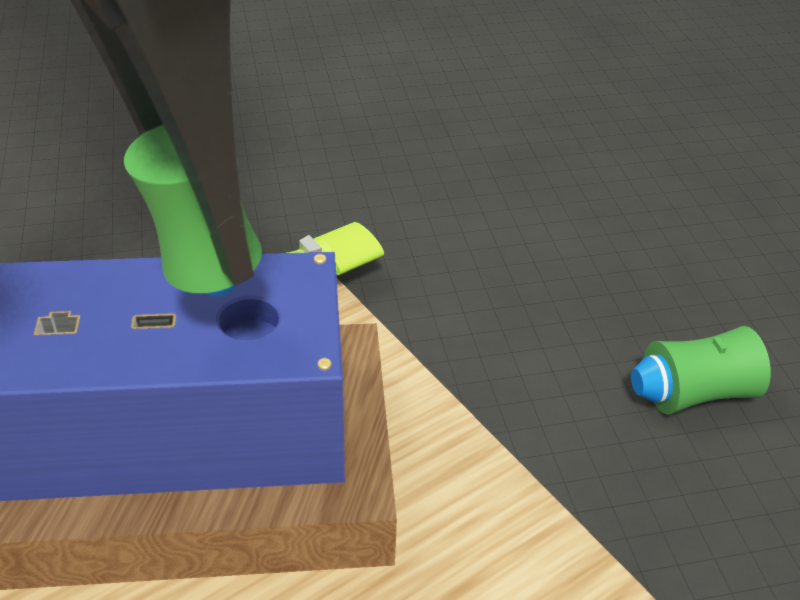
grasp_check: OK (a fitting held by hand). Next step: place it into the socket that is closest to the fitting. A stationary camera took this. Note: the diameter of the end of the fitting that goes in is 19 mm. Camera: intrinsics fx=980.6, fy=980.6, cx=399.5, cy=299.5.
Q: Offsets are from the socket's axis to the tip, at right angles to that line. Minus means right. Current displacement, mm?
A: 8 mm

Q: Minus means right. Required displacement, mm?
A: -8 mm

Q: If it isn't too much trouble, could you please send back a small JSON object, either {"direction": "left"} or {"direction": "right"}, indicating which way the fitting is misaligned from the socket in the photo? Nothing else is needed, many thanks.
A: {"direction": "left"}

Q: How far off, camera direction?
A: 6 mm too close to the camera.

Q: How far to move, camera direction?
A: 6 mm away from the camera.

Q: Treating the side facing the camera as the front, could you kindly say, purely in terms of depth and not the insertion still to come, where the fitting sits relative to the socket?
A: In front of it

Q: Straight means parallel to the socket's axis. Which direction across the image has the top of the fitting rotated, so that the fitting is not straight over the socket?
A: Left
